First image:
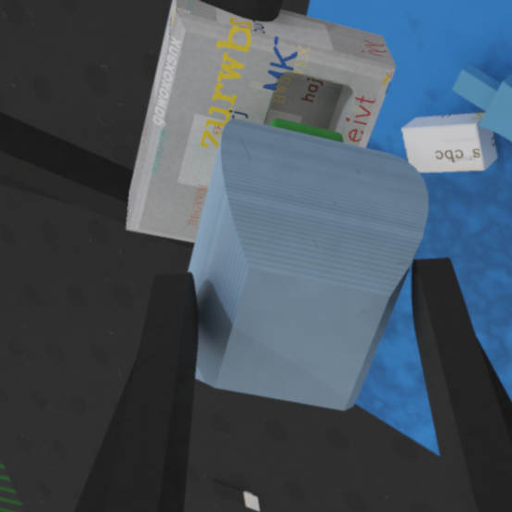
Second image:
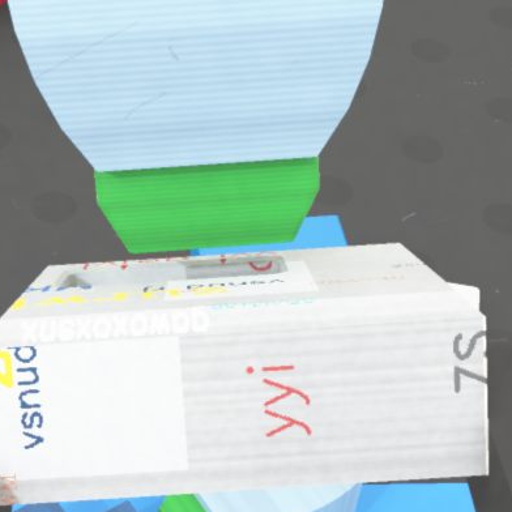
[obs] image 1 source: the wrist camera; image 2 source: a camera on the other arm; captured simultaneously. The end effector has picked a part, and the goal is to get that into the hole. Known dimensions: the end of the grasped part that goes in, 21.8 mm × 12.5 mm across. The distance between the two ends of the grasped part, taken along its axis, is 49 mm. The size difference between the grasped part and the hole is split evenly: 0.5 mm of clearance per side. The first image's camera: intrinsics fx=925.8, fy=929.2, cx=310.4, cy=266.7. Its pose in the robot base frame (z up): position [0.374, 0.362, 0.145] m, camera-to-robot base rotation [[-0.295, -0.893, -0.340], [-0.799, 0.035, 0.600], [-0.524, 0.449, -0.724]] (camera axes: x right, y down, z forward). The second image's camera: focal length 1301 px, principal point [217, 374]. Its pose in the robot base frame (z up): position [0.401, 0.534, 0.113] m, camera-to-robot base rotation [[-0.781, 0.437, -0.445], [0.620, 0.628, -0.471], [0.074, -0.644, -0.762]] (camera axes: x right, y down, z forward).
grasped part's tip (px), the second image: [210, 238]
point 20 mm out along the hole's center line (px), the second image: [157, 73]
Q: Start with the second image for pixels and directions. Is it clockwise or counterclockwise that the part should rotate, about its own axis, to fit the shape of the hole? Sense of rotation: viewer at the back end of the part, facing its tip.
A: clockwise
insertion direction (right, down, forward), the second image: [0.06, 0.97, 0.22]
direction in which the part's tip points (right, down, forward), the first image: [-0.04, -0.57, 0.82]
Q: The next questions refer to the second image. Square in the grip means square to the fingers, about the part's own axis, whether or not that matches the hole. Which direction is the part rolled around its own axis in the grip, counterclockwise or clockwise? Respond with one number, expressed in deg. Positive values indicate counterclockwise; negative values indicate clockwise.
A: -18
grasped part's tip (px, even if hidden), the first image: [291, 166]
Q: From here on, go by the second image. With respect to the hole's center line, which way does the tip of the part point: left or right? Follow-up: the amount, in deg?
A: 0 deg
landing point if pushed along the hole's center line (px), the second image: [212, 269]
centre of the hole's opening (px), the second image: [171, 270]
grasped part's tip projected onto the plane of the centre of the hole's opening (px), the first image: [289, 158]
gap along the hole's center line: 3.1 mm
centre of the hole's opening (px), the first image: [300, 138]
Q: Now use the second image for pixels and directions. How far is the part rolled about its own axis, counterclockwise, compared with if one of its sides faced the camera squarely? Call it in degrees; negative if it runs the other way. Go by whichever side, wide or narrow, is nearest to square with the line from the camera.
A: 1
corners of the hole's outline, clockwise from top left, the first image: [282, 71], [356, 89], [317, 199], [247, 184]
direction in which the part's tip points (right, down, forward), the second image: [0.06, 0.96, 0.29]
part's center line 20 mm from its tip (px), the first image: [294, 227]
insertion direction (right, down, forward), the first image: [-0.11, -0.58, 0.80]
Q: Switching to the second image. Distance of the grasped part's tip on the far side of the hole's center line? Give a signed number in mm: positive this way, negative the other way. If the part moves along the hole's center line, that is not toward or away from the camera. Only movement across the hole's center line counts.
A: -0.9
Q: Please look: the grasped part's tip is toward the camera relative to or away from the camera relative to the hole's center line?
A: toward
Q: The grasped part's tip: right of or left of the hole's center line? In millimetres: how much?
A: 4.2 mm right
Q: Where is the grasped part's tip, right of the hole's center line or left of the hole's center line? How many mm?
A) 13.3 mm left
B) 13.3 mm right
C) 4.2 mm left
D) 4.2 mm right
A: D
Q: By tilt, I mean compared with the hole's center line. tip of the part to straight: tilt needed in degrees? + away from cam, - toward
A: -4°
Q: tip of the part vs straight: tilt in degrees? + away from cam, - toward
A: +4°
